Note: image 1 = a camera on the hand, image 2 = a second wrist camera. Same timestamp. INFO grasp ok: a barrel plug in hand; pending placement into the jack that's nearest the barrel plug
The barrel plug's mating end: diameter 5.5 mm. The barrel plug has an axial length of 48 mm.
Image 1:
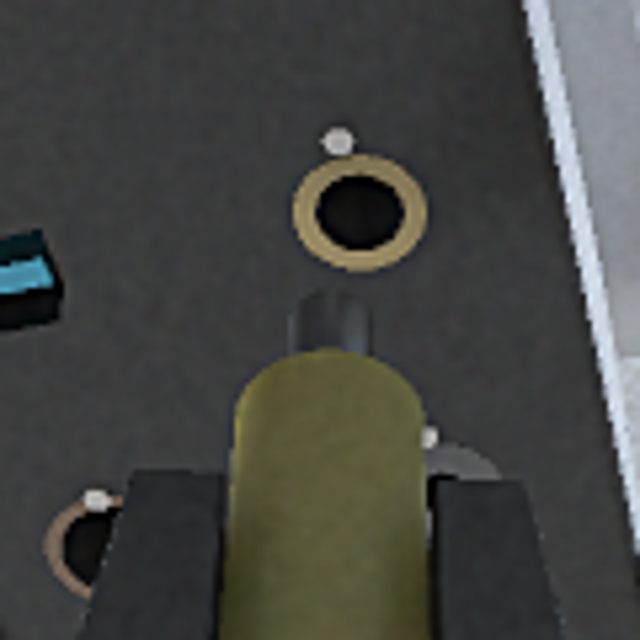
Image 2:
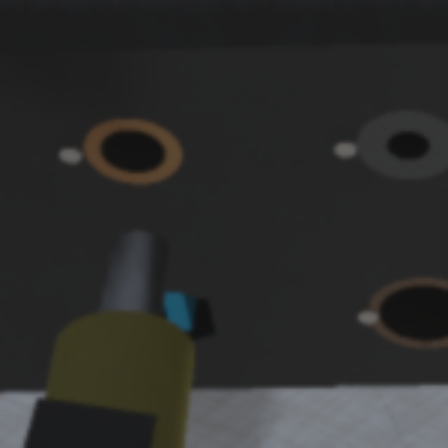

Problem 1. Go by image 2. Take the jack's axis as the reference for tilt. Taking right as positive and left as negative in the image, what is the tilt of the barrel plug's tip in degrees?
-3°
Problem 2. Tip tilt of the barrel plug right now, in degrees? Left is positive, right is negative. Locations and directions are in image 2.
+3°
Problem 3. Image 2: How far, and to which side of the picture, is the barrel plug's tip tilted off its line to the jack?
3° to the left
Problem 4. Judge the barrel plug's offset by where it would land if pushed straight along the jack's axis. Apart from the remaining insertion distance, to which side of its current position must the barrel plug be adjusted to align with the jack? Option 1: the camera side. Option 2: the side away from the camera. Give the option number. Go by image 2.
1
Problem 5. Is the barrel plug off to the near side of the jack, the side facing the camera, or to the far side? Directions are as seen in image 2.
far
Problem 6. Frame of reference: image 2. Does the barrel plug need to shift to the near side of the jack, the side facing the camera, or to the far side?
near
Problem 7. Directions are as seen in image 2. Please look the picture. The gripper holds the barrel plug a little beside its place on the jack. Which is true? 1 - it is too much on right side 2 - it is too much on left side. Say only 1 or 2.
1
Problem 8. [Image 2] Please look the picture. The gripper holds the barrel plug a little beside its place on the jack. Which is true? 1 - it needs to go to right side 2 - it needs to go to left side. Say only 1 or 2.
2
